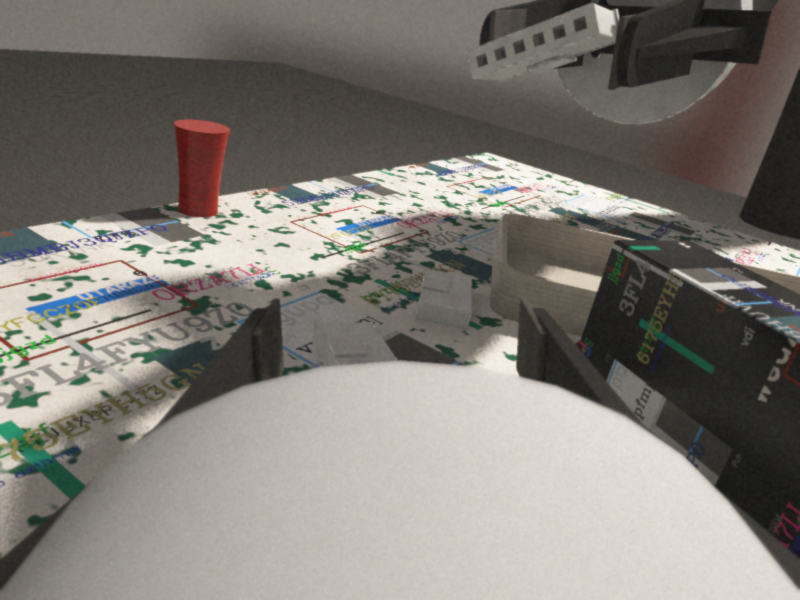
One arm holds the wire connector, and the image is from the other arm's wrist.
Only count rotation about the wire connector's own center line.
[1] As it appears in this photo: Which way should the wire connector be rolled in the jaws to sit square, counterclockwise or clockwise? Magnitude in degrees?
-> Clockwise, 22 degrees
